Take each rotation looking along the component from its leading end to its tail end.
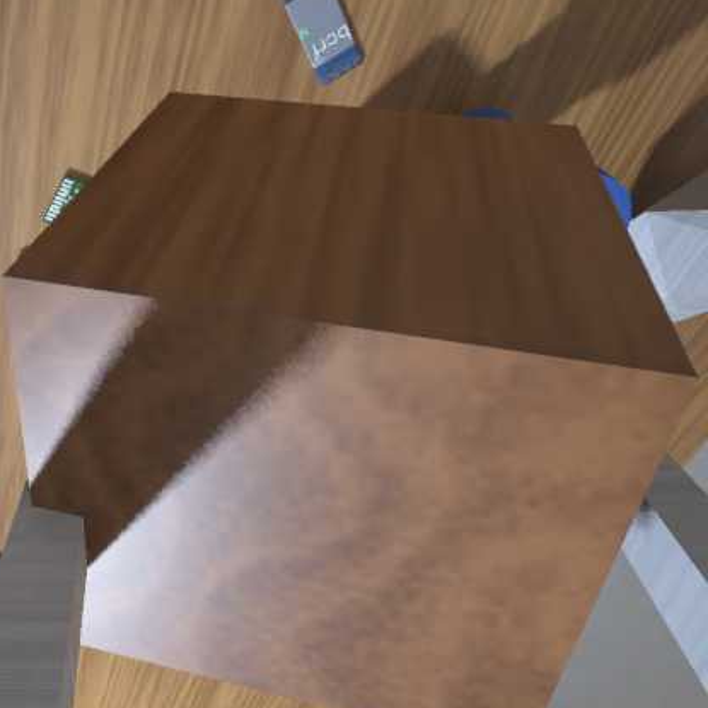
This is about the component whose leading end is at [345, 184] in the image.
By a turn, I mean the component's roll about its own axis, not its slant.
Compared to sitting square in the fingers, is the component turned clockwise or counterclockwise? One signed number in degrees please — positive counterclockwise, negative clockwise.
-16

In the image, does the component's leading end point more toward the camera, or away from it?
toward

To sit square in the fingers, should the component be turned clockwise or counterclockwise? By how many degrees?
counterclockwise, 16 degrees
